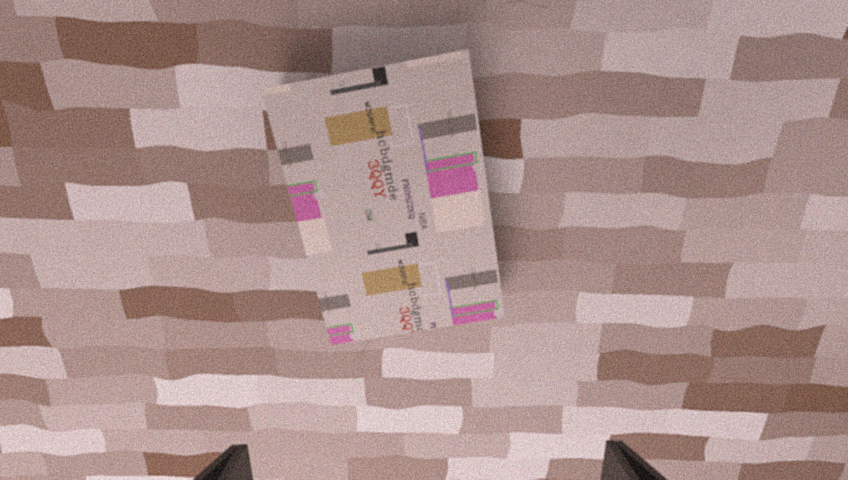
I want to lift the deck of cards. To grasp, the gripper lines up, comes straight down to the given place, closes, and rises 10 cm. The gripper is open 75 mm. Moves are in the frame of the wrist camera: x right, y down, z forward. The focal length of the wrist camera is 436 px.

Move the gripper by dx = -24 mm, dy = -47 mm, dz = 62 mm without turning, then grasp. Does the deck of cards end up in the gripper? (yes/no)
no

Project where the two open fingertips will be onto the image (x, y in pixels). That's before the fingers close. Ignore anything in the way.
(253, 249) and (463, 246)

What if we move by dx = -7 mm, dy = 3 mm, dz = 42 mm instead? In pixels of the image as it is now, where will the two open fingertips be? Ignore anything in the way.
(284, 410) and (524, 408)

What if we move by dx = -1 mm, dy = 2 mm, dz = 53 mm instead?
(312, 395) and (535, 392)

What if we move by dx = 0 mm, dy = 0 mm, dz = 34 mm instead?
(298, 412) and (554, 409)

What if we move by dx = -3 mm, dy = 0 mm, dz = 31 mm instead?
(284, 415) and (545, 412)

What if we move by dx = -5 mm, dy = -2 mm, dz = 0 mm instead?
(230, 465) and (579, 461)

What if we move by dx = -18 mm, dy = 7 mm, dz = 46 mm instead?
(254, 418) and (487, 416)
